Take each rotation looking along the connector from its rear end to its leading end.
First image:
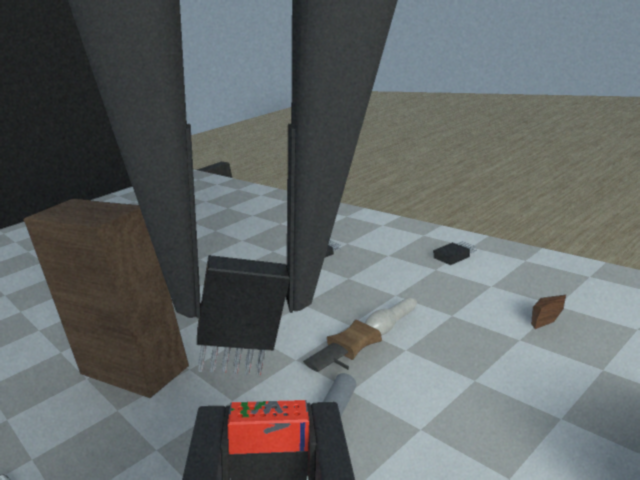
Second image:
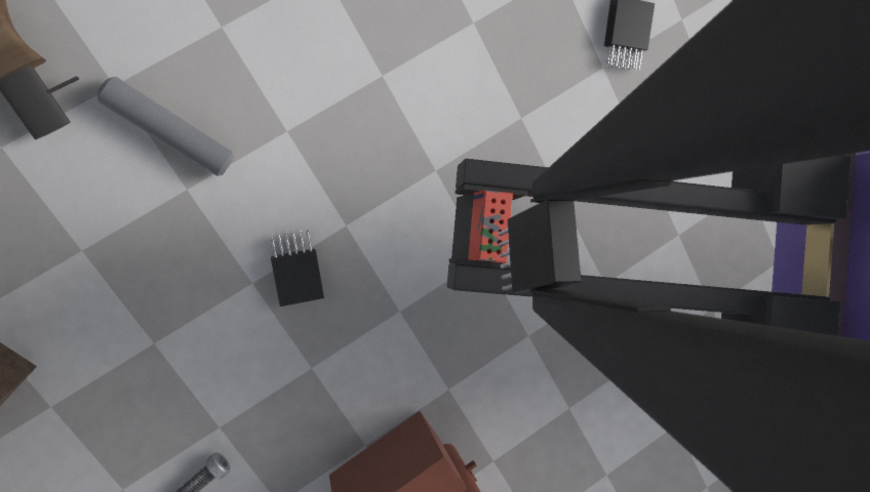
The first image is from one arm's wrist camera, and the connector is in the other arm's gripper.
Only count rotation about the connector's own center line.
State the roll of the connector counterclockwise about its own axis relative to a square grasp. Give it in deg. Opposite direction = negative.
-0.3
